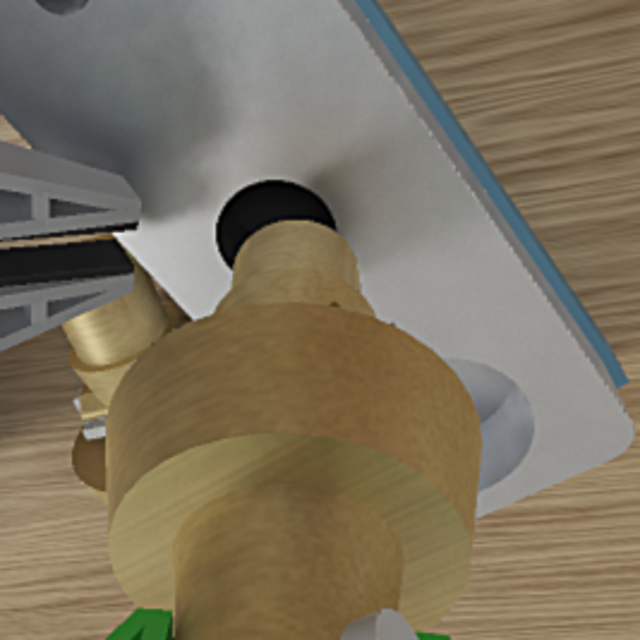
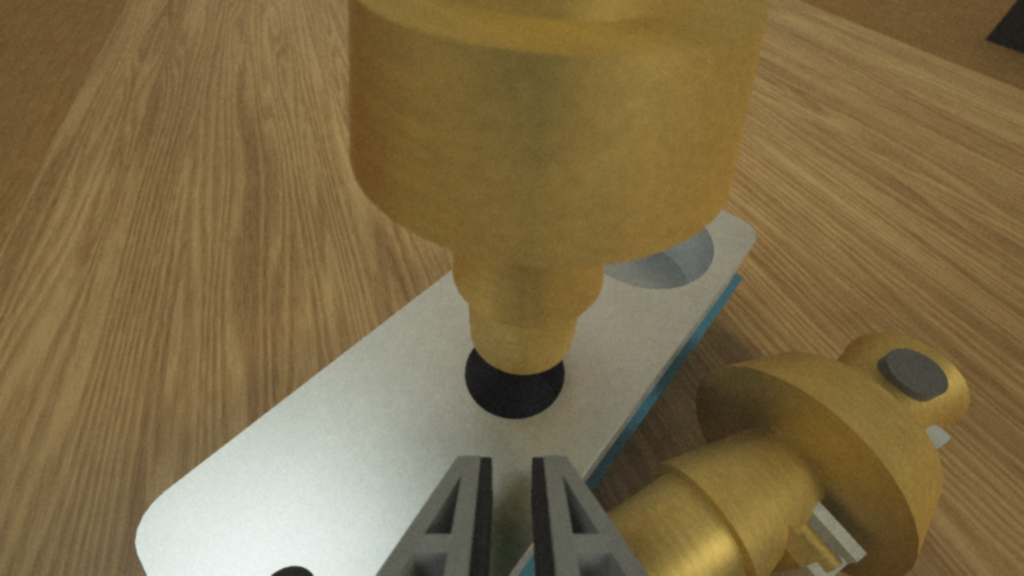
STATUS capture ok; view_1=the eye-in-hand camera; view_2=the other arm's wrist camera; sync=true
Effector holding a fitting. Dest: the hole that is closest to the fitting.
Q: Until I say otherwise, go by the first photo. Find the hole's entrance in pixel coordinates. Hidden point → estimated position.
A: (275, 237)
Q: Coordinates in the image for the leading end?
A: (296, 272)
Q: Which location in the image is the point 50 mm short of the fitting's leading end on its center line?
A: (290, 436)
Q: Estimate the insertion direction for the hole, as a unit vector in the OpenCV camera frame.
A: [0.10, -0.52, 0.85]
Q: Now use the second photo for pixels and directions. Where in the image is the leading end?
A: (521, 331)
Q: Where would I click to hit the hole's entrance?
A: (514, 370)
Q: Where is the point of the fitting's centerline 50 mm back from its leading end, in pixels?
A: (538, 160)
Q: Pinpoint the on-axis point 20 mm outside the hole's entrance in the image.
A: (514, 330)
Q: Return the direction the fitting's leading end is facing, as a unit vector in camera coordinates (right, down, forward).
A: [-0.04, 0.65, 0.76]
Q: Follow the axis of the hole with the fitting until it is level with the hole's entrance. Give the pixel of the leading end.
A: (521, 352)
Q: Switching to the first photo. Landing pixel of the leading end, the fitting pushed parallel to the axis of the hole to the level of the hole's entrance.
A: (298, 248)
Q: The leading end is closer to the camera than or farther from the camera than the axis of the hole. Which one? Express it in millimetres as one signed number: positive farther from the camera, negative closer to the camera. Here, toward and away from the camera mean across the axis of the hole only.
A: 2.3
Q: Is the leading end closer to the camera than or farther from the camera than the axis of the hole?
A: farther
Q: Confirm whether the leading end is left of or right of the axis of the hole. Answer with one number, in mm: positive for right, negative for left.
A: 5.2
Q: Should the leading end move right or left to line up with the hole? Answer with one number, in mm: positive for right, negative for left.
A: -5.2
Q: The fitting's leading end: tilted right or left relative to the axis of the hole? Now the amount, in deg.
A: left, 2°
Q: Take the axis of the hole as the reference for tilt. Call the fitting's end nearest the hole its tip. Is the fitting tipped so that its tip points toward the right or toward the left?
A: Its tip points toward the left.
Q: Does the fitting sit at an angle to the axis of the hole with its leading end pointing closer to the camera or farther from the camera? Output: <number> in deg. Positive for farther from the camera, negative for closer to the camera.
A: -3
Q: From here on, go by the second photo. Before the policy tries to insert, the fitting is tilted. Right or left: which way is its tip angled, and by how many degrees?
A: Left, 3 degrees
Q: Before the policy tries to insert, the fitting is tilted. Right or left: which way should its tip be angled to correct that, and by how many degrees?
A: Right, 3 degrees
